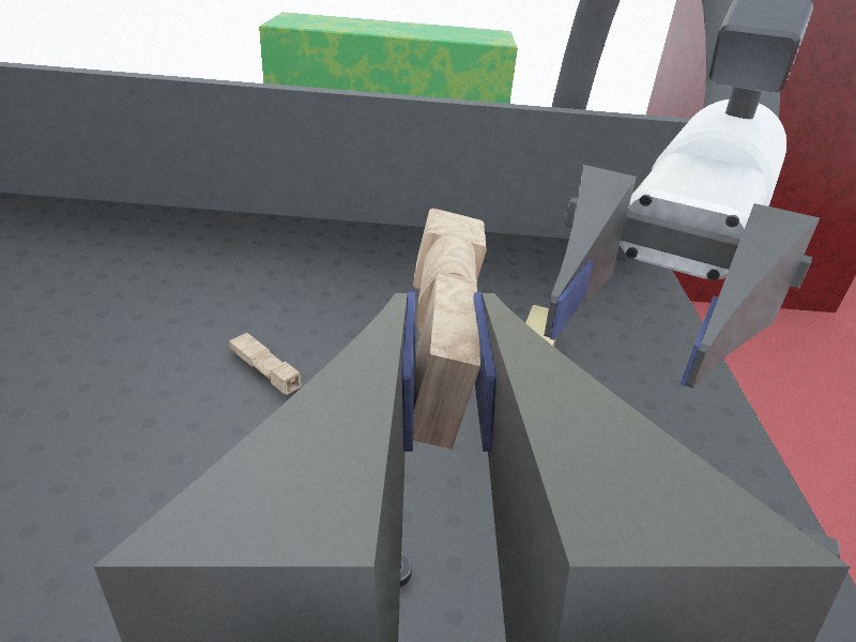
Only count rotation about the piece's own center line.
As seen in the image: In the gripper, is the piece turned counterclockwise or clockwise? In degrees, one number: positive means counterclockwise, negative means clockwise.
-14

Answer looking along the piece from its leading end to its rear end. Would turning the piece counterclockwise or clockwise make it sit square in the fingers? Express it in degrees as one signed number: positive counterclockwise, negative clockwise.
-14
